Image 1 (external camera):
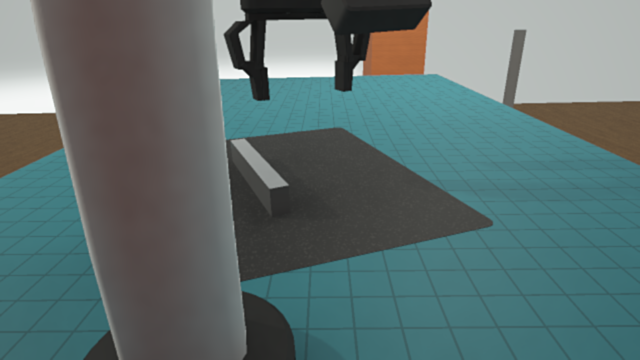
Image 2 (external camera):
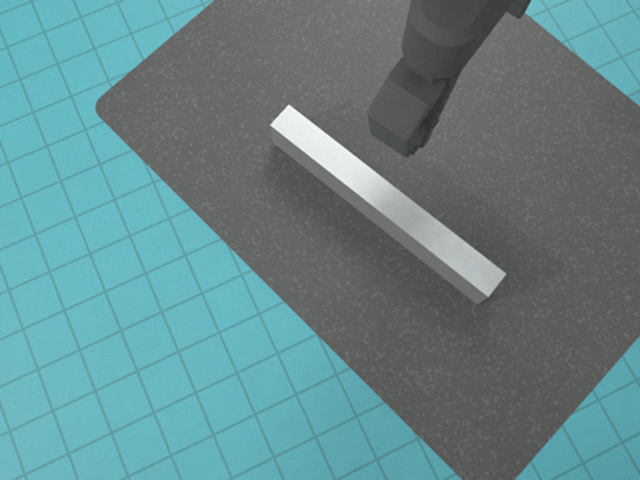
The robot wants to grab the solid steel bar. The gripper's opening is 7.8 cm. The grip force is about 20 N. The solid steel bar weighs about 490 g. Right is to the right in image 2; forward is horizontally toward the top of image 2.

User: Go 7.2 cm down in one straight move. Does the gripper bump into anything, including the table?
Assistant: Yes
